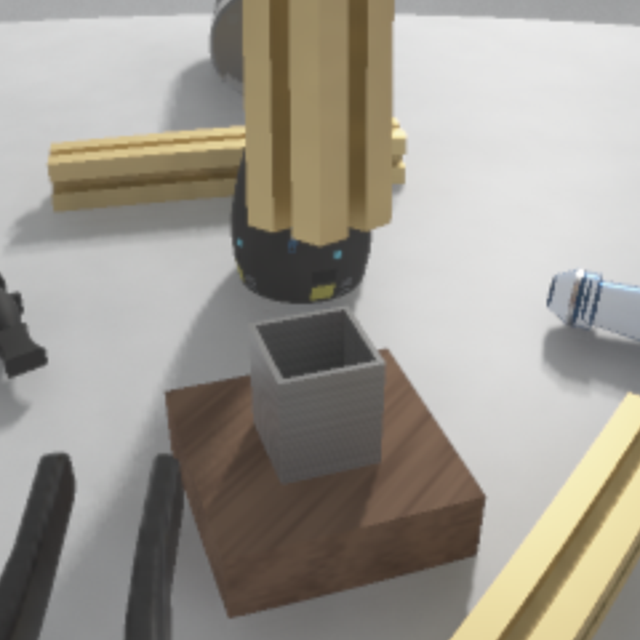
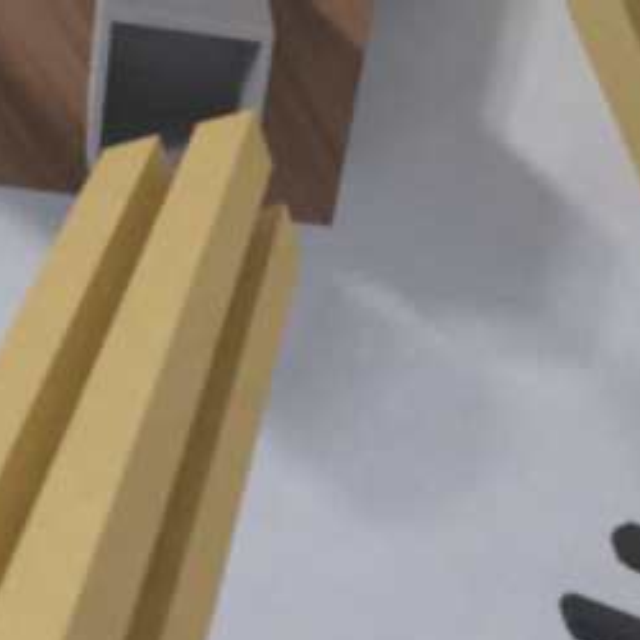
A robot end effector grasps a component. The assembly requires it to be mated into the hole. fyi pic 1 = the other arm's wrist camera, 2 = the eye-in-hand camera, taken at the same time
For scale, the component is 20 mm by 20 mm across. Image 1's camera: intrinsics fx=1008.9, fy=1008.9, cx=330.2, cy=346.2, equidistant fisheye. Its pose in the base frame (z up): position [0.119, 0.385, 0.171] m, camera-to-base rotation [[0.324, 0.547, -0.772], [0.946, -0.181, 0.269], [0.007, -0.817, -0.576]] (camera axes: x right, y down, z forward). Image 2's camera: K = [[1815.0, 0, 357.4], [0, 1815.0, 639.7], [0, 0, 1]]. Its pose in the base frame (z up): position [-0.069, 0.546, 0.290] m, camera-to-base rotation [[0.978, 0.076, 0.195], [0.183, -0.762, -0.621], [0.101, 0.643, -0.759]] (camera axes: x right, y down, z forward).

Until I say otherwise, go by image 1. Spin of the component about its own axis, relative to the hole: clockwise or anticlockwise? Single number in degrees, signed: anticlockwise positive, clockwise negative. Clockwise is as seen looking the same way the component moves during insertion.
27

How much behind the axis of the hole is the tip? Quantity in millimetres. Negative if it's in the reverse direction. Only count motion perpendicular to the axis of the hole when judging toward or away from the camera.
-2

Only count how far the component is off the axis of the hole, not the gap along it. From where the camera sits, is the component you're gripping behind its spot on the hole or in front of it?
In front

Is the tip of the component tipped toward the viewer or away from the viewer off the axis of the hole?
Toward

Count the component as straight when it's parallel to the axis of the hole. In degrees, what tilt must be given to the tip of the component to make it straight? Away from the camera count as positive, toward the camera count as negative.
+11°
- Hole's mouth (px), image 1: (315, 342)
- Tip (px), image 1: (319, 224)
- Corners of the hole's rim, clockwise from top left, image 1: (255, 325), (344, 309), (377, 360), (282, 379)
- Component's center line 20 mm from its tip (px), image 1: (318, 124)
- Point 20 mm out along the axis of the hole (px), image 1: (314, 262)
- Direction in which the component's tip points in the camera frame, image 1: [0.00, 0.91, 0.41]
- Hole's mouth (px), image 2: (178, 103)
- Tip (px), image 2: (204, 203)
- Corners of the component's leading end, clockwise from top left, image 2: (103, 149), (253, 108), (302, 256), (158, 292)
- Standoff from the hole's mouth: 30 mm
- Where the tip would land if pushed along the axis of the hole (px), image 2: (196, 104)
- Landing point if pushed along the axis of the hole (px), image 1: (319, 348)

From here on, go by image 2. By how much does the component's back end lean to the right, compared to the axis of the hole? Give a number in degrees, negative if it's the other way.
-10

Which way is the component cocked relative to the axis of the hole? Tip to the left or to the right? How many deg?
10° right

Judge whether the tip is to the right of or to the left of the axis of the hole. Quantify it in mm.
2 mm right
